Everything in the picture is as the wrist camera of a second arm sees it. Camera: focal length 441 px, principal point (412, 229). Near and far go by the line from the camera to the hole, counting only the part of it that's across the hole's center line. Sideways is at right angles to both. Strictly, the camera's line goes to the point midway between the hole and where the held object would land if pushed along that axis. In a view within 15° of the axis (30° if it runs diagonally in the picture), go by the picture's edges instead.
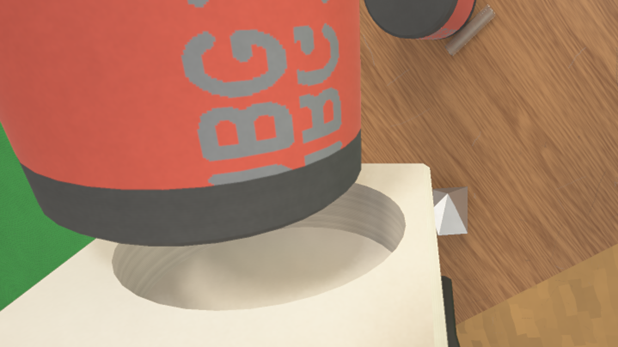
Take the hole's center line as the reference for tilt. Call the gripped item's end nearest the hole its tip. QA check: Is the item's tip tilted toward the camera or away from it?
The tip is tilted 5° away from the camera.
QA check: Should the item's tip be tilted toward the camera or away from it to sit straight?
The tip should be tilted 5° toward the camera.
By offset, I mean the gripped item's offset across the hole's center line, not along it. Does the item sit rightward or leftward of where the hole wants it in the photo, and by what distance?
Leftward, 8.9 mm
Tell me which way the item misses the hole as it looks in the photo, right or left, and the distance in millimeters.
Left, 8.9 millimeters
